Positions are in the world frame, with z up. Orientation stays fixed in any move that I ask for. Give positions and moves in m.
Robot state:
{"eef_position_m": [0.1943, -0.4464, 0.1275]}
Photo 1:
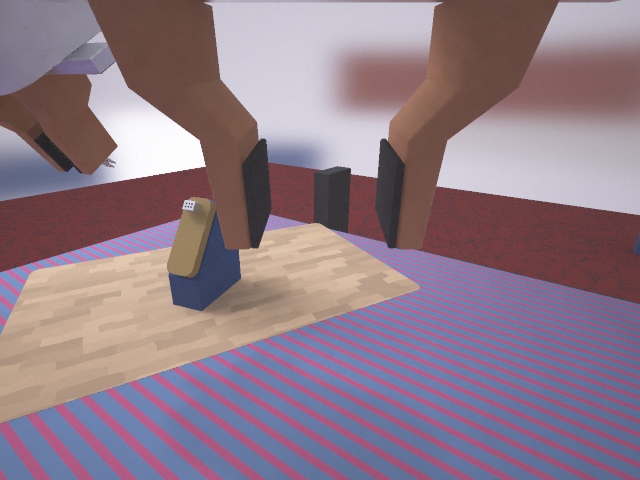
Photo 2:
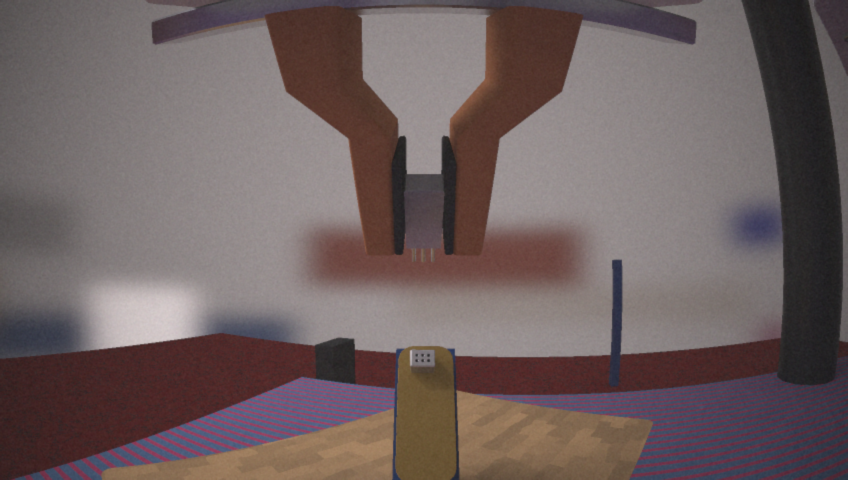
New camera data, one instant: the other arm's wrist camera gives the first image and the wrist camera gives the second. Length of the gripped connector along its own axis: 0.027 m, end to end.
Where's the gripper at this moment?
[0.1943, -0.4464, 0.1275]
